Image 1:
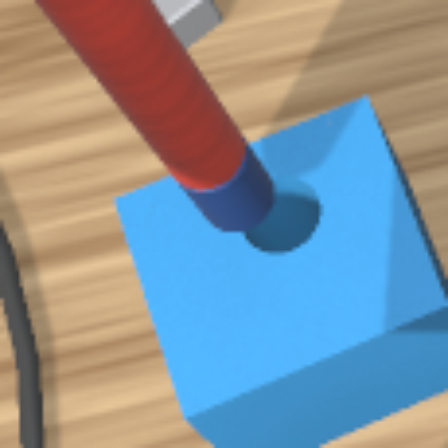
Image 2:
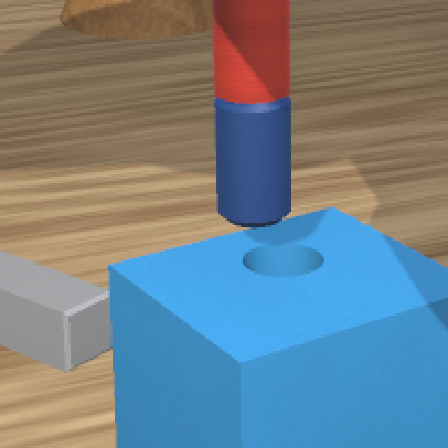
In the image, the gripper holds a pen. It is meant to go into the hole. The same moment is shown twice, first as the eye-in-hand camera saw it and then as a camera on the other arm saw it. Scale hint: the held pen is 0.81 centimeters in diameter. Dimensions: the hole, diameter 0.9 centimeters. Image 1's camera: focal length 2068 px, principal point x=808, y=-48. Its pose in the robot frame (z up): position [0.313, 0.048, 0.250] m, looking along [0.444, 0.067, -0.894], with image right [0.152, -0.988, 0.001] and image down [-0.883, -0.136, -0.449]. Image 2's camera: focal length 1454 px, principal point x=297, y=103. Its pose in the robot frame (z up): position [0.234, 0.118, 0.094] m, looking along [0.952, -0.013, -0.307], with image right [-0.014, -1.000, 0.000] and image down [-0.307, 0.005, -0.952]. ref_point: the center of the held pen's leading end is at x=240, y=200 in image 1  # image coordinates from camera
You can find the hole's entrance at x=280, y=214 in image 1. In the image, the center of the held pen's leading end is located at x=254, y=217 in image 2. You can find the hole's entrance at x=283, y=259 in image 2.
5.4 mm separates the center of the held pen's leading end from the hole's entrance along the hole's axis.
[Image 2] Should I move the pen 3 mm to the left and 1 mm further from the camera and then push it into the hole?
No. That move goes the wrong way. Move the pen 3 mm to the right and 1 mm further from the camera. Then push it straight in.
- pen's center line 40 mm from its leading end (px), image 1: x=132, y=51
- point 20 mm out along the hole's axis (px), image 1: x=236, y=149
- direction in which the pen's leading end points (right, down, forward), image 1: [0.01, 0.45, 0.89]
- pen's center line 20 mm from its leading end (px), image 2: x=251, y=39
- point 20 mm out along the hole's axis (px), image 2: x=282, y=86
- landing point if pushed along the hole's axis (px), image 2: x=255, y=262
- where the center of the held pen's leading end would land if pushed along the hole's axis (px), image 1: x=252, y=216
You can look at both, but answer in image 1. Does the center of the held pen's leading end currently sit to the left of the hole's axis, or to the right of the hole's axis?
left
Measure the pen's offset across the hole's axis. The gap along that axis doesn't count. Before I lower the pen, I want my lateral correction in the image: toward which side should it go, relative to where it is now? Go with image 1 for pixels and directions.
The right.
